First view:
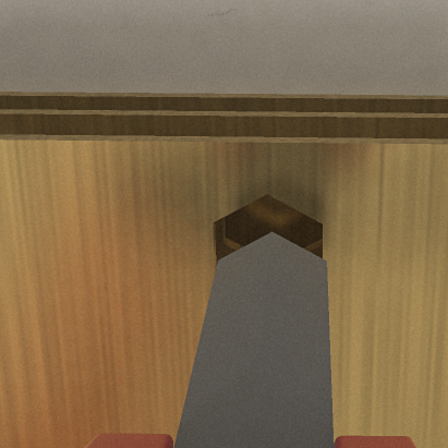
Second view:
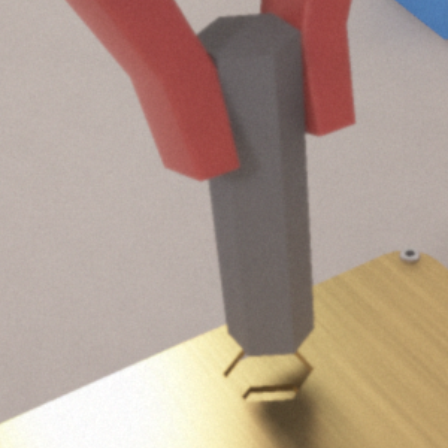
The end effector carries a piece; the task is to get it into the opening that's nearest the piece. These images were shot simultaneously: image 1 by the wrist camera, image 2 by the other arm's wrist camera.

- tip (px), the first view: [272, 289]
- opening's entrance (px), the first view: [268, 252]
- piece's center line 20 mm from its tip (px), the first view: [266, 354]
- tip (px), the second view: [271, 330]
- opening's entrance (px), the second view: [268, 371]
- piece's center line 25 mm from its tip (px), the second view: [263, 244]
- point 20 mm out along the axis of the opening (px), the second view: [262, 309]
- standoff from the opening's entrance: 12.9 mm
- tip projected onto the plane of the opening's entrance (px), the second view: [274, 369]
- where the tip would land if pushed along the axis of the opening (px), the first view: [276, 253]
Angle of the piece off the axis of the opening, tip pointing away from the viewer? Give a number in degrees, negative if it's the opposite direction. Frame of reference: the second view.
-2
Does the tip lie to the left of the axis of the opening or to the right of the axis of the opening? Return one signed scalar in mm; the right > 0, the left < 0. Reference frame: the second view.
1.6
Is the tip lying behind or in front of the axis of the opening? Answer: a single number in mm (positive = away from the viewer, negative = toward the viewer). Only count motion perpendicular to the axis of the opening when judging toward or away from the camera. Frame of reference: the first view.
0.1
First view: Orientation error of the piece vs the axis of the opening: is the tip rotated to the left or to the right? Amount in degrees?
1° left
